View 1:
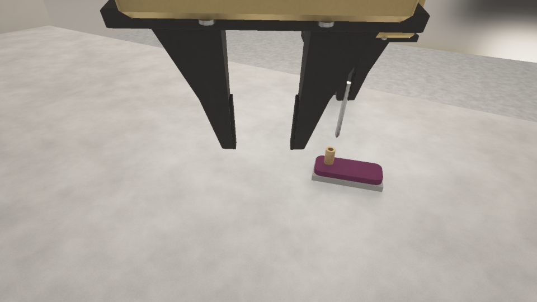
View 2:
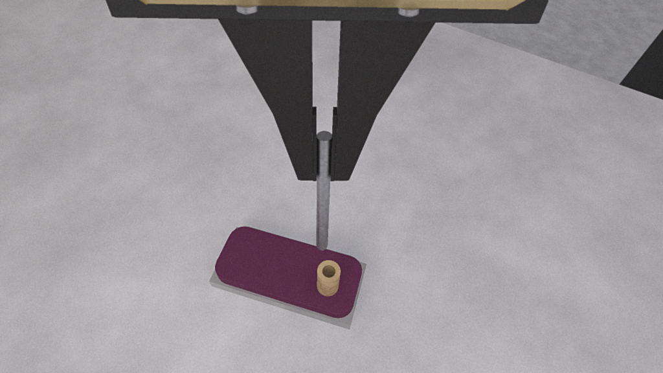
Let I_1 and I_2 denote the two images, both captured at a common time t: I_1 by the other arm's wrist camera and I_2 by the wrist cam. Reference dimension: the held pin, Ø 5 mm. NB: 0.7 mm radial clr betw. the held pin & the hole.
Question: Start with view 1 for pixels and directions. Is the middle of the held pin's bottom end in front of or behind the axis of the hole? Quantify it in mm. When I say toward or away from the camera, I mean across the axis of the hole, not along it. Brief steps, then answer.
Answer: View 1: leading end at [336, 136], hole at [330, 149]
View 2: leading end at [321, 248], hole at [328, 270]
Let g be the gap along the axis, d the offset away from view 1's camera, and s the offset to the right in view 1
s ≈ 4.2 mm
In view 1 it looks 14.3 mm out along the axis: 0.84 g + 0.54 d = 14.3
In view 2 it looks 9.2 mm out along the axis: 0.4 g - 0.89 d + 0.21 s = 9.2
Solving: g = 17.9 mm, d = -1.3 mm
=> in front, 1.3 mm
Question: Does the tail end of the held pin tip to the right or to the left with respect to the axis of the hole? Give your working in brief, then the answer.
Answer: Leading end at [336, 136]
50 mm back along its center line: [345, 97]
If it were straight, that would be at [343, 94]
The difference has a component of 2.1 px to the right
At about 1.03 px/mm, that's 2.1 / 1.03 = 2.0 mm
Its tail end leans asin(2.0 / 50) = 2° that way, so its leading end points to the left
=> right
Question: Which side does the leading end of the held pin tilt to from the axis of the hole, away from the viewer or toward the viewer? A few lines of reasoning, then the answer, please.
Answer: If it were straight, the held pin would be seen about 60° from end-on
It's seen about 54° from end-on
Its tail end leans 60 - 54 = 6° toward the viewer, so its leading end points away from the viewer
=> away
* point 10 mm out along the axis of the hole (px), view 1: [331, 141]
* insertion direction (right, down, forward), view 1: [0.00, 0.83, 0.56]
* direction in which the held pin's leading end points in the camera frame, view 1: [-0.01, 0.76, 0.65]
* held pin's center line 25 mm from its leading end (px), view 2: [322, 214]
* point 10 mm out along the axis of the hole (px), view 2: [329, 262]
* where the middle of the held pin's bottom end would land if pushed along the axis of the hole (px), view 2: [321, 265]
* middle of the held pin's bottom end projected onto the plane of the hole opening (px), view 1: [334, 150]
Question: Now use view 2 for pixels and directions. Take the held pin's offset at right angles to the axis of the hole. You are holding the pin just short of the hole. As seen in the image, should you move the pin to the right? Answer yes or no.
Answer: Yes
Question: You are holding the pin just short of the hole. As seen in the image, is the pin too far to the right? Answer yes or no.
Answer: No
